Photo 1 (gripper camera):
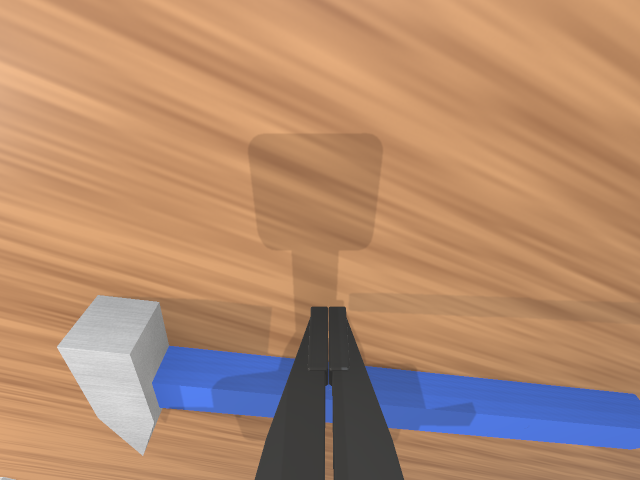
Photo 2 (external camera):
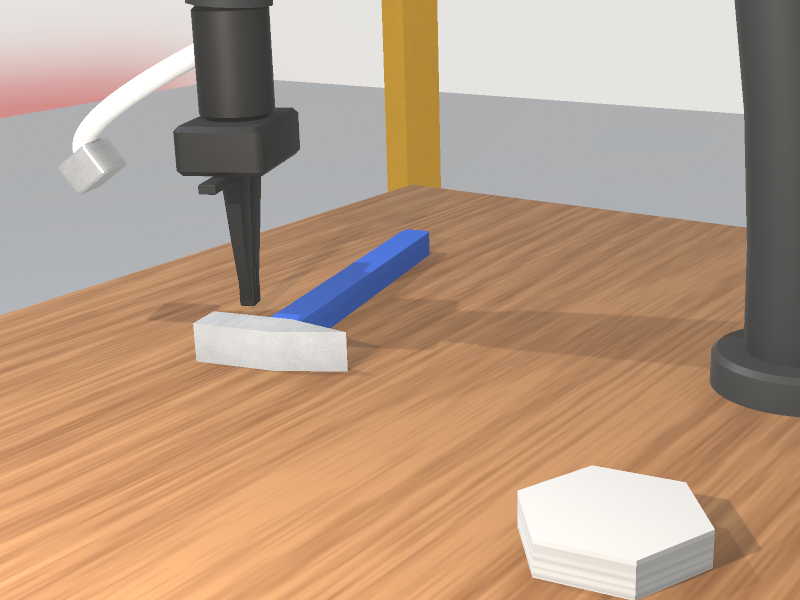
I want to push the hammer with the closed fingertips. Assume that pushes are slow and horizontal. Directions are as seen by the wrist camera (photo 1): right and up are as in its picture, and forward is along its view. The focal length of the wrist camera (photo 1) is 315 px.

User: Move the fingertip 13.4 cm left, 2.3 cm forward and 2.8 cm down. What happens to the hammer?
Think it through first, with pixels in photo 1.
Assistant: The push goes from (328, 314) to (33, 363).
In photo 1, it goes mostly left.
The center of mass is at (177, 380). Projected to the push's height, it's at (180, 371).
The push's line passes above the center of mass.
Pushing left, above the center of mass, turns it counterclockwise.
Answer: It slides, and turns counterclockwise by about 60° (seen from above).
